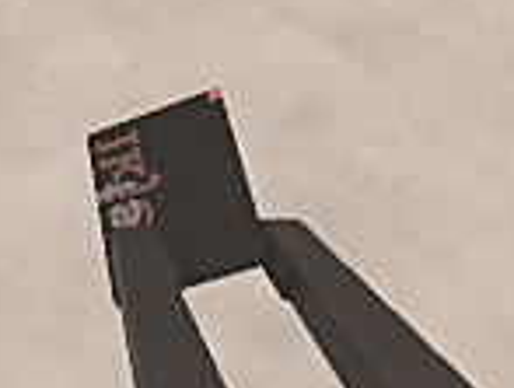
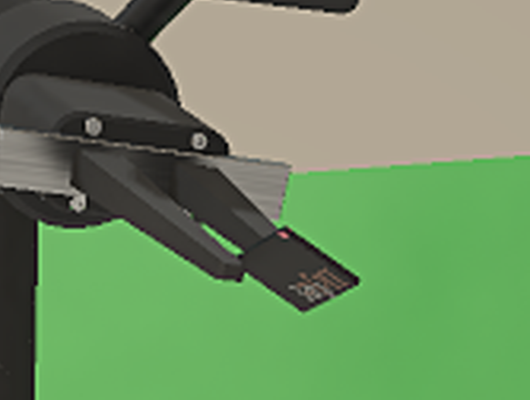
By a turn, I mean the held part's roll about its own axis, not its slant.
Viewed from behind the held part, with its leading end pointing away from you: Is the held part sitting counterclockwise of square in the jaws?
yes

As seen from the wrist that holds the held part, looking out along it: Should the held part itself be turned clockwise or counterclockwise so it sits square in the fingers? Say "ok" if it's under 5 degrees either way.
clockwise

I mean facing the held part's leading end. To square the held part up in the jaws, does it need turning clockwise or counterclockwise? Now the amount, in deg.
counterclockwise, 28.6 degrees
